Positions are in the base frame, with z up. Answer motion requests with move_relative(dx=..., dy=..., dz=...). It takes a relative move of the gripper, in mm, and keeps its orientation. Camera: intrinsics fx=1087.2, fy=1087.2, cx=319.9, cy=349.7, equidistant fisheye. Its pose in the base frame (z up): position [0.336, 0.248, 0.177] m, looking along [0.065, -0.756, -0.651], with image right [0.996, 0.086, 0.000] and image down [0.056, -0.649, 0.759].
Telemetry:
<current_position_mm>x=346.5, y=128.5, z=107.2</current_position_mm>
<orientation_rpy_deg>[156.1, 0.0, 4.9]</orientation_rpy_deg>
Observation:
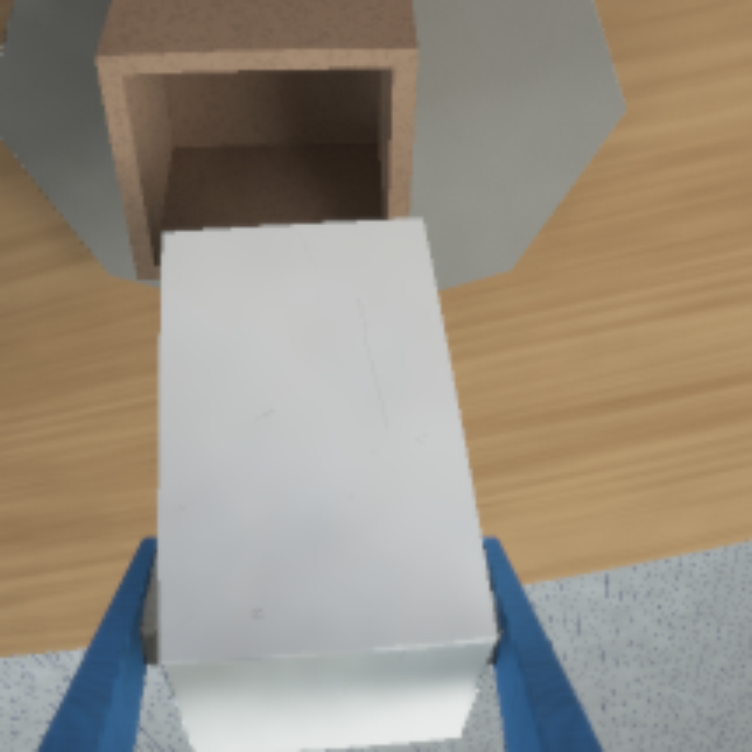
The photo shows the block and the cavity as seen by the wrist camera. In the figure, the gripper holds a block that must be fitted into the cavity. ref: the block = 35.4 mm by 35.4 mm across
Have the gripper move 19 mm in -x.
move_relative(dx=-19.0, dy=0.0, dz=0.0)
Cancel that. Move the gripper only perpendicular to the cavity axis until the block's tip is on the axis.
move_relative(dx=-5.8, dy=11.6, dz=0.0)
